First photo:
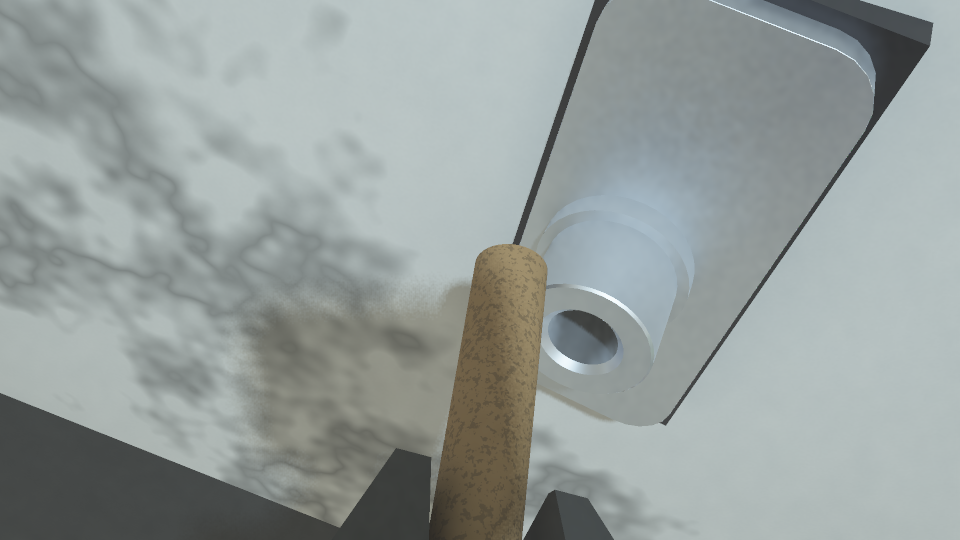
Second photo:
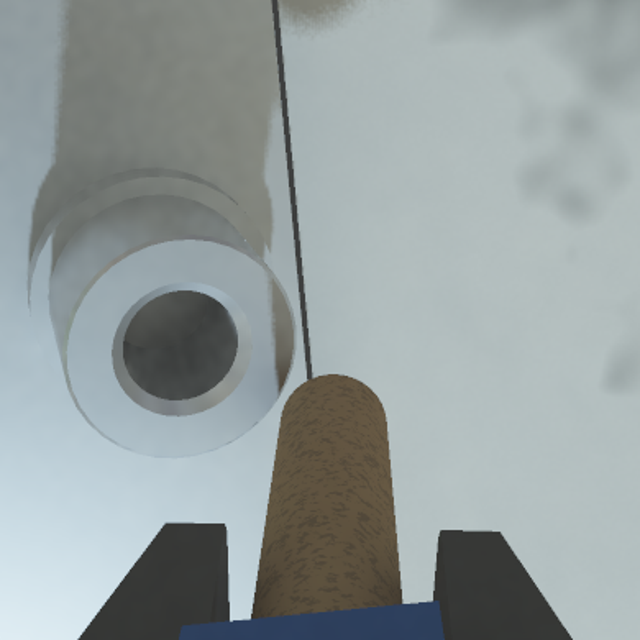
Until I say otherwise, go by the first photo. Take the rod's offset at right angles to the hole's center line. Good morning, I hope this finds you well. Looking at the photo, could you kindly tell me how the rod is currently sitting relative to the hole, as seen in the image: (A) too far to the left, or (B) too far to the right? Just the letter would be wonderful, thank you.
A
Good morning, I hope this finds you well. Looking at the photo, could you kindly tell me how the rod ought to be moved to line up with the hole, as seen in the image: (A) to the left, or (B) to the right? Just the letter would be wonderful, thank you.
B
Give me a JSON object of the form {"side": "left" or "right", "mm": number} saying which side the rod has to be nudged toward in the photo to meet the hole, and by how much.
{"side": "right", "mm": 14.7}
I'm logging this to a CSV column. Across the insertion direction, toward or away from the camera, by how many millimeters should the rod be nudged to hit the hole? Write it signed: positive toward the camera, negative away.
-9.7
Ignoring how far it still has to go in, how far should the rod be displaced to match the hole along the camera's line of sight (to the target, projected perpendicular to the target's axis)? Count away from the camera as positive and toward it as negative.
+9.7 mm
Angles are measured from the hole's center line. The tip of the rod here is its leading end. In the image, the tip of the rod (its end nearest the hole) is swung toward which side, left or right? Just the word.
left
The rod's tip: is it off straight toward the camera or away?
Toward, by 5°.
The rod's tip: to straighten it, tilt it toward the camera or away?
Away, by 5°.
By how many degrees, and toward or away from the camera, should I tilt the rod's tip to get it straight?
5 degrees, away from the camera.
